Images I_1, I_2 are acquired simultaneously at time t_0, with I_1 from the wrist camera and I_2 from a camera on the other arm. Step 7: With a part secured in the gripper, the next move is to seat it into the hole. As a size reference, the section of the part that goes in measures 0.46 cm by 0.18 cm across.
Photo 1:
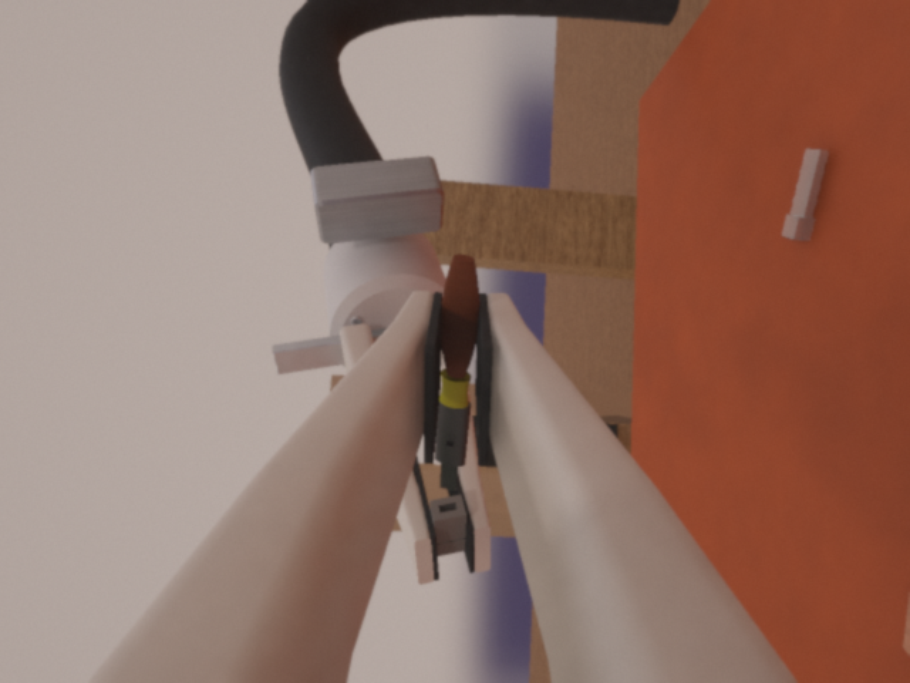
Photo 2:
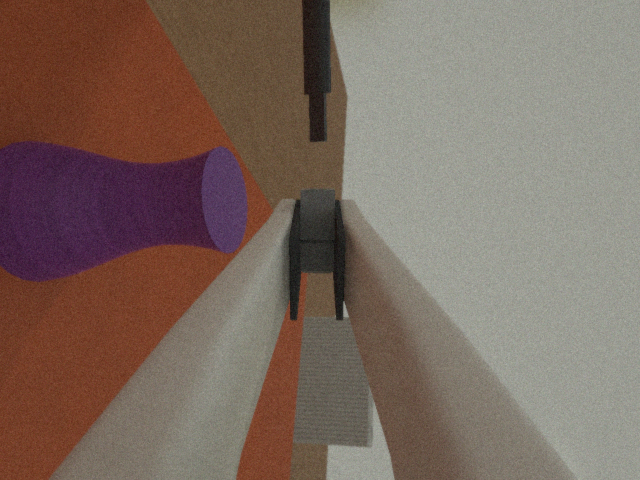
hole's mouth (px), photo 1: (447, 507)
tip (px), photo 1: (448, 486)
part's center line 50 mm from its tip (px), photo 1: (456, 371)
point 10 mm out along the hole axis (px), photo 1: (447, 489)
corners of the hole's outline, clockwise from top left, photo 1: (438, 505), (455, 502), (457, 509), (440, 512)
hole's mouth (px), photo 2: (317, 189)
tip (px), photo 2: (318, 141)
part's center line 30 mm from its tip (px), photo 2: (316, 29)
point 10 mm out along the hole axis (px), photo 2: (318, 153)
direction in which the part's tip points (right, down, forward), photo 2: [0.02, 0.99, 0.14]
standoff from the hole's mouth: 13.2 mm
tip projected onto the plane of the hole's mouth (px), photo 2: (318, 188)
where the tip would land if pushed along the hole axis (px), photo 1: (448, 510)
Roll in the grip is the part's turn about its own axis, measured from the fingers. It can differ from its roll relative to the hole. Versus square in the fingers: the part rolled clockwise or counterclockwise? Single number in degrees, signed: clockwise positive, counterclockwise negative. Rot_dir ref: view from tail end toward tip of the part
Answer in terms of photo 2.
11
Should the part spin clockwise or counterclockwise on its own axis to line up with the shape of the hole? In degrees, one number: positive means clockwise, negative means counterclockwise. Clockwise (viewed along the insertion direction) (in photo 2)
-25
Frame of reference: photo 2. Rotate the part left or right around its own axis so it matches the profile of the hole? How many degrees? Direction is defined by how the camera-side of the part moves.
right, 25 deg
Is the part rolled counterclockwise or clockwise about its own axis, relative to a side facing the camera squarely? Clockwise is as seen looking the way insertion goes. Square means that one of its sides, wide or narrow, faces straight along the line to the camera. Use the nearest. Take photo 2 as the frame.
clockwise
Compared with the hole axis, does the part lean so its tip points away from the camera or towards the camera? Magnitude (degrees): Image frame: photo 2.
towards, 2 deg
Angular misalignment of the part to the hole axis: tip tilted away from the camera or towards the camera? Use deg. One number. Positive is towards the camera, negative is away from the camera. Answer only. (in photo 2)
2
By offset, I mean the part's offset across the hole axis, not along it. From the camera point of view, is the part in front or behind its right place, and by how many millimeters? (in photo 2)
Behind, 1.1 mm
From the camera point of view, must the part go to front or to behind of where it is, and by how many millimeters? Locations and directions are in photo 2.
To front, 1.1 mm
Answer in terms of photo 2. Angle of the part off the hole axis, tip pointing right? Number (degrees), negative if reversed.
2
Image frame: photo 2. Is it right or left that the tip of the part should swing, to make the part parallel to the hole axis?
left
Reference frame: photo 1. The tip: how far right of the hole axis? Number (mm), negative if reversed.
0.2
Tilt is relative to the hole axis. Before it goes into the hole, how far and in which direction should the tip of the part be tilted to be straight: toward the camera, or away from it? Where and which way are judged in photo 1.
2° toward the camera
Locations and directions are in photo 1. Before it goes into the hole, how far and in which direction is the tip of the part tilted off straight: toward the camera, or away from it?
2° away from the camera
